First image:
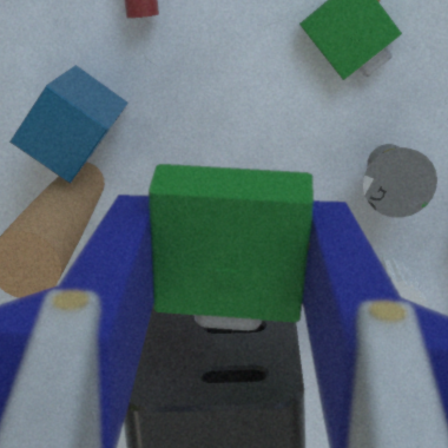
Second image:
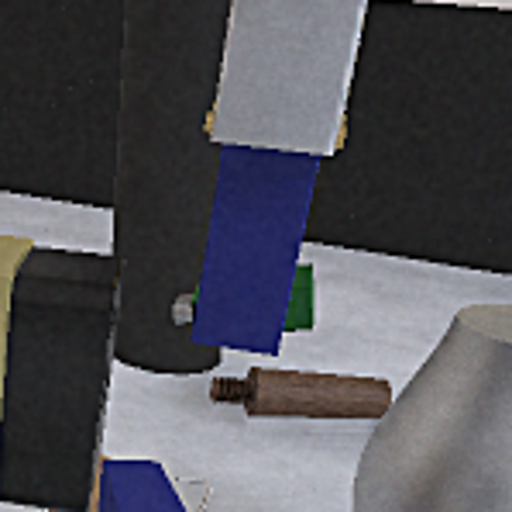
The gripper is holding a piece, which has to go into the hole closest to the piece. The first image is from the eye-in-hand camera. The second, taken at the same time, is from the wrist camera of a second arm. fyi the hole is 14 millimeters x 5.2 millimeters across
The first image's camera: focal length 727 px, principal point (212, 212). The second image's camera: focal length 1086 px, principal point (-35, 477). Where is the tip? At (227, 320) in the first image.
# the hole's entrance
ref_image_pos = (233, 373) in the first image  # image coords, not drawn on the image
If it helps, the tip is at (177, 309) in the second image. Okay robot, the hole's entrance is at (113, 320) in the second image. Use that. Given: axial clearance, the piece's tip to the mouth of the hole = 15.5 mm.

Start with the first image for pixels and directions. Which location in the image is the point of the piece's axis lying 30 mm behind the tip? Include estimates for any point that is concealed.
(231, 197)

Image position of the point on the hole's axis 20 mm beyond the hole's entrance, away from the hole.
(228, 290)

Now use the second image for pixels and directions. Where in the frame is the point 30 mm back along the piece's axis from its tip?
(299, 296)

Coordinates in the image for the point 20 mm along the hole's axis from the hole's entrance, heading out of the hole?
(191, 329)

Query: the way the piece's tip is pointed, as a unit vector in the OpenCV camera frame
[-0.94, 0.05, 0.34]

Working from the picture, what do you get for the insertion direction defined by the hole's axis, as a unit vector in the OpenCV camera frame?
[-0.98, -0.14, 0.16]

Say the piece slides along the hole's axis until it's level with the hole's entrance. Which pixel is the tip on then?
(116, 302)

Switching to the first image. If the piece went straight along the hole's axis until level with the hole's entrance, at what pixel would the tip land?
(231, 386)

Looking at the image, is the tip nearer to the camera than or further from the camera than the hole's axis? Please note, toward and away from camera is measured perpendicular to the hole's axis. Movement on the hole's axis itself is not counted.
Nearer

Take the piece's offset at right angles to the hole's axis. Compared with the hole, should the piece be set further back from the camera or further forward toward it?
Further back

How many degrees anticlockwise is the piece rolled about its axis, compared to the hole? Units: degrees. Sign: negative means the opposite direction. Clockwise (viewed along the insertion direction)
-3

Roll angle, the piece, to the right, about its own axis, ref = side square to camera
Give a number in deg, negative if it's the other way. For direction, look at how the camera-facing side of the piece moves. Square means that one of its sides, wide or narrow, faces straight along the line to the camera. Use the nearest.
-3

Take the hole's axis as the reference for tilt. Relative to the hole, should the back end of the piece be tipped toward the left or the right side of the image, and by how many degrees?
Toward the left side, 4 degrees

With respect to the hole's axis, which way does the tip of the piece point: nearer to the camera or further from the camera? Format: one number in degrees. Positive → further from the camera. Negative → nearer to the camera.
15

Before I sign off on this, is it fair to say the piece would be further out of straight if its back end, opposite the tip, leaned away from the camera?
No
